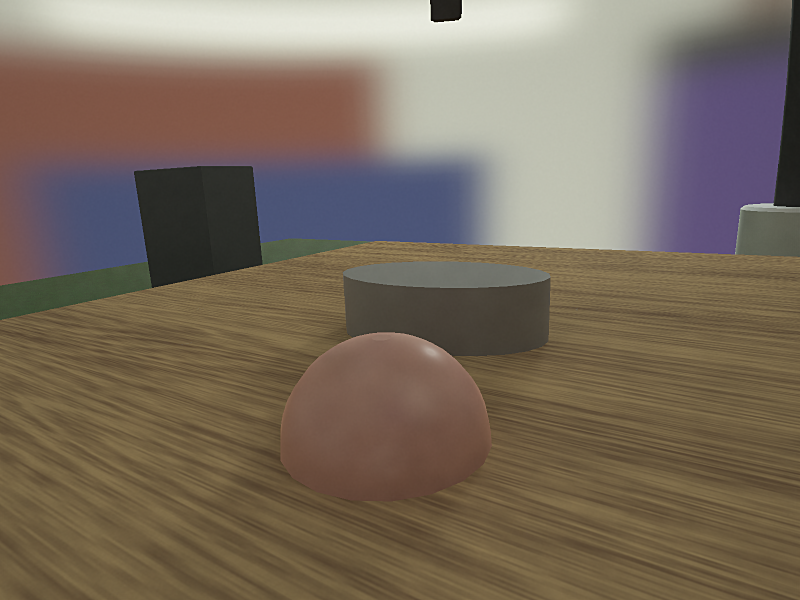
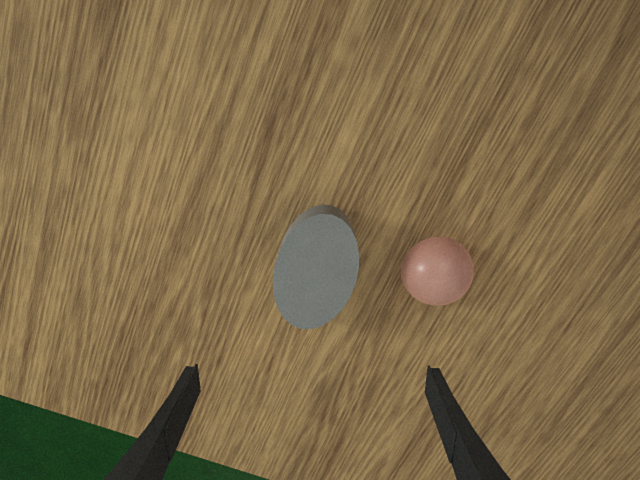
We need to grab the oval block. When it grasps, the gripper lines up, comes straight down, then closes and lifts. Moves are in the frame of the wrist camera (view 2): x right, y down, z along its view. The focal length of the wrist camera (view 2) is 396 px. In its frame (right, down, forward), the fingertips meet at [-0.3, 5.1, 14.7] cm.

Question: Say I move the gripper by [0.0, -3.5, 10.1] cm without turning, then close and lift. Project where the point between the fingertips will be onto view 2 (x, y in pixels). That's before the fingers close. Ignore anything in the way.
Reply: [315, 266]

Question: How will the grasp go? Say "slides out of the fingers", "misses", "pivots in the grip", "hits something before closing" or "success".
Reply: success
